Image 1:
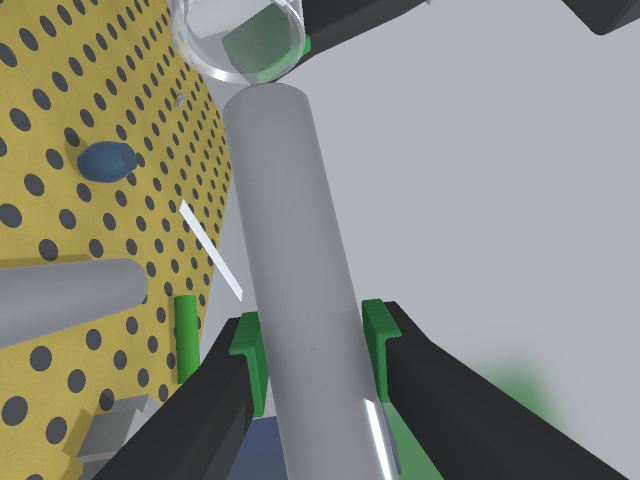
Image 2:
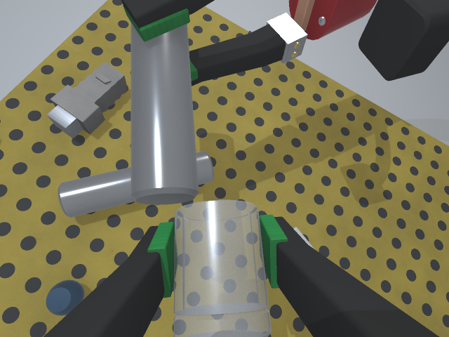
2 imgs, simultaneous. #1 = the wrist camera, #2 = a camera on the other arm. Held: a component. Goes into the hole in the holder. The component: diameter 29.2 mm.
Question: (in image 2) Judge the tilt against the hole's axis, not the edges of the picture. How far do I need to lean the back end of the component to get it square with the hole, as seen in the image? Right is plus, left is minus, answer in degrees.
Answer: 3°

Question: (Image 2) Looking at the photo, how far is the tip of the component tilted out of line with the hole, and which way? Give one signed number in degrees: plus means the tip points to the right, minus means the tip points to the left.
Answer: 3°

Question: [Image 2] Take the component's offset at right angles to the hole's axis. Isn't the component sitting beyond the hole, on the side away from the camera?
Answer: No

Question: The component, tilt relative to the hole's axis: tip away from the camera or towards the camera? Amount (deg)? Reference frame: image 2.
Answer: away, 6 deg

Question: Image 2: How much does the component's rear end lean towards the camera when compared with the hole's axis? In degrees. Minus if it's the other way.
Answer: +6
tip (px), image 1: [265, 107]
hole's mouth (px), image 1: [240, 43]
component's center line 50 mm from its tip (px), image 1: [295, 250]
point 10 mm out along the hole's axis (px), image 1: [242, 73]
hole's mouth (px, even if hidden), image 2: [216, 211]
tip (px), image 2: [165, 199]
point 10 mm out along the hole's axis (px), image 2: [215, 190]
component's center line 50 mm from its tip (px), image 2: [162, 99]
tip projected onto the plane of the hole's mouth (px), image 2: [165, 212]
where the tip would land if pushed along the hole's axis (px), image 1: [264, 92]

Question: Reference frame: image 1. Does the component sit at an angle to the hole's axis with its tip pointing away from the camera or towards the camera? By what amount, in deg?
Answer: towards, 1 deg
